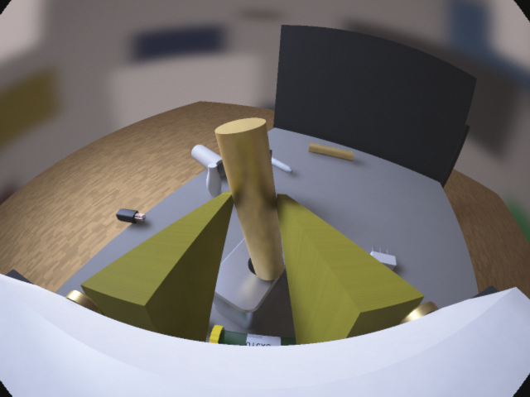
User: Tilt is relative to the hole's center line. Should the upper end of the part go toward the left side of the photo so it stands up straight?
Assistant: No
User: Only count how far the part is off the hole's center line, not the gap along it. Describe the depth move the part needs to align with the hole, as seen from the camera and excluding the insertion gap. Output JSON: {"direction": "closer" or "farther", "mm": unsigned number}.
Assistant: {"direction": "farther", "mm": 5.1}
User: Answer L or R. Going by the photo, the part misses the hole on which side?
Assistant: R
